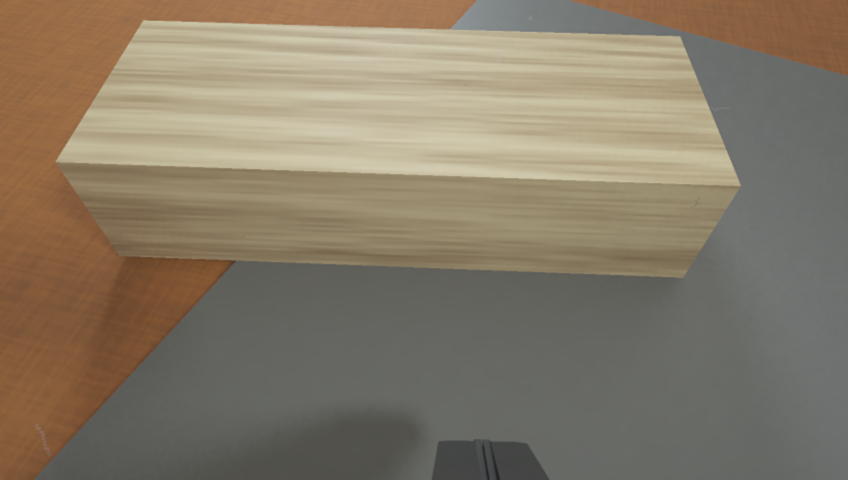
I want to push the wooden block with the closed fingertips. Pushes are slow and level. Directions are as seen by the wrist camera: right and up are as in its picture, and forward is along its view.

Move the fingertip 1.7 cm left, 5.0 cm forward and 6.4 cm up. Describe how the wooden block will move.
It slides along with almost no turn.

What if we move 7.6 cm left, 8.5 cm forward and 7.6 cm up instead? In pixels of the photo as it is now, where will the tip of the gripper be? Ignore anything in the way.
[218, 118]

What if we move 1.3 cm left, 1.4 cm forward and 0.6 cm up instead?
[408, 396]

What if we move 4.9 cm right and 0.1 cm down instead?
[766, 455]

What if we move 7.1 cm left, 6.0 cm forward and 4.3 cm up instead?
[204, 218]

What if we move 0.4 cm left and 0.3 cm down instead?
[456, 468]
